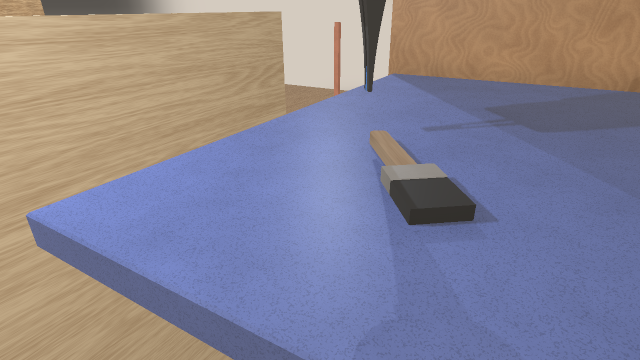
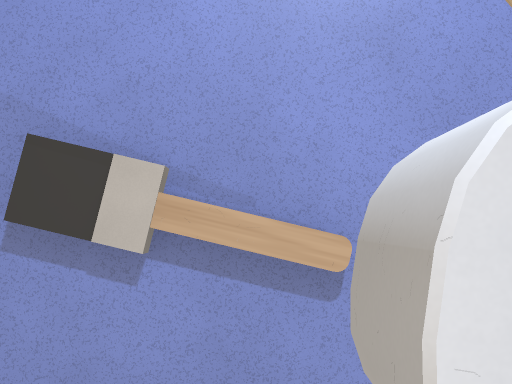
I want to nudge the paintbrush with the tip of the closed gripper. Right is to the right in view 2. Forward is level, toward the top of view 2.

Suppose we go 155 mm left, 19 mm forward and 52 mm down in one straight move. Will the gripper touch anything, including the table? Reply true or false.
true
